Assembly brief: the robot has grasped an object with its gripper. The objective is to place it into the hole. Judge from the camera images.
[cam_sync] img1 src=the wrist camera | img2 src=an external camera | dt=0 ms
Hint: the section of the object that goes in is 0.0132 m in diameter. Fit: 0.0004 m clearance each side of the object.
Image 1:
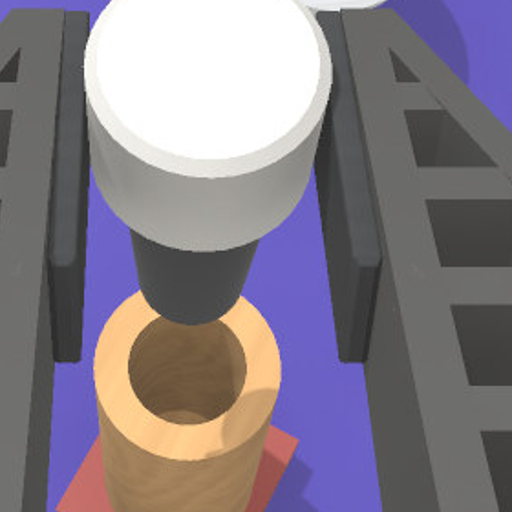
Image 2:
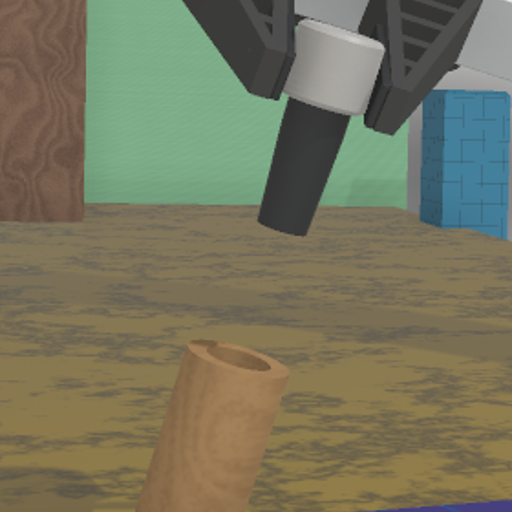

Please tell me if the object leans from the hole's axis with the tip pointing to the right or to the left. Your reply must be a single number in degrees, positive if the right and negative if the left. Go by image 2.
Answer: 0.1
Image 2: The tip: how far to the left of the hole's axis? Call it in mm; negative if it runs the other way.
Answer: 0
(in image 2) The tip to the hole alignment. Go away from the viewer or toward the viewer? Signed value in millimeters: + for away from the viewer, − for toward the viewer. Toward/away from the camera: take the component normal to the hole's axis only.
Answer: 0
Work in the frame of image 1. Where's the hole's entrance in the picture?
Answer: [187, 366]
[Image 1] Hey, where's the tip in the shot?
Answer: [191, 274]
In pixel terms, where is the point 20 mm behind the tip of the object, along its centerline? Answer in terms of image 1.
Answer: [197, 189]
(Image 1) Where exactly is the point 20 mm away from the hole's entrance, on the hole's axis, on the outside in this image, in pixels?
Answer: [192, 306]
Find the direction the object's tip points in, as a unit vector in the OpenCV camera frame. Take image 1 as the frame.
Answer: [0.00, 0.49, 0.87]
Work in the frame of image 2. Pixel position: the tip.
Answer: [281, 227]
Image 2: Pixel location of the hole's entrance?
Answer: [238, 358]
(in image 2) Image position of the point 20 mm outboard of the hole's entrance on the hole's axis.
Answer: [267, 268]
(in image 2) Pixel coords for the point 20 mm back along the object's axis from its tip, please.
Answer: [310, 136]
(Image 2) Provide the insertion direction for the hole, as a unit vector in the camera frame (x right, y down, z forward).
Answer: [-0.31, 0.94, 0.11]
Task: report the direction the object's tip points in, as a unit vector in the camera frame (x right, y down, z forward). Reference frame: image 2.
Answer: [-0.31, 0.94, 0.11]
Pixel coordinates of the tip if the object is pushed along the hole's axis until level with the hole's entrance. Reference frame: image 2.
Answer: [240, 358]
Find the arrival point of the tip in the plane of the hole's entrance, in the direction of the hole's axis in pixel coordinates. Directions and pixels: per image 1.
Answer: [184, 366]
